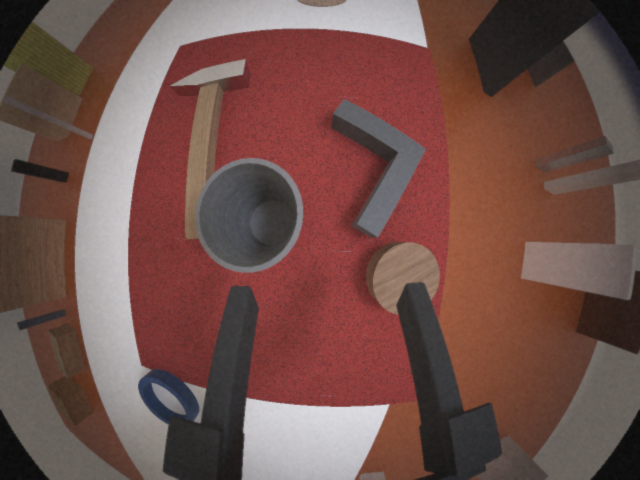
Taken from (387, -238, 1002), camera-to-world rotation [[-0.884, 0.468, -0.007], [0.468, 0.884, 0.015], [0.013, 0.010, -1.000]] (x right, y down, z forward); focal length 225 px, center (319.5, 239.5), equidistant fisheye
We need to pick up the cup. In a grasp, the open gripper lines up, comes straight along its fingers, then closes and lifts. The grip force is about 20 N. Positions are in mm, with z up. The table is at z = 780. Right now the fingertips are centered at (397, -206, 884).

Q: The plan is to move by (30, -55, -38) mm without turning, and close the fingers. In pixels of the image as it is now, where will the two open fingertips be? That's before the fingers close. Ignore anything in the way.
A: (204, 234) and (309, 232)

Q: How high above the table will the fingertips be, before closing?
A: 66 mm

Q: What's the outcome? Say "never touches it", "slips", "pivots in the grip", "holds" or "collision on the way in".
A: holds

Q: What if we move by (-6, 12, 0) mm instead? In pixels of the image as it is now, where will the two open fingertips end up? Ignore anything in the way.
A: (275, 309) and (415, 304)

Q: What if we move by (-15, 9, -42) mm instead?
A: (294, 284) and (400, 280)
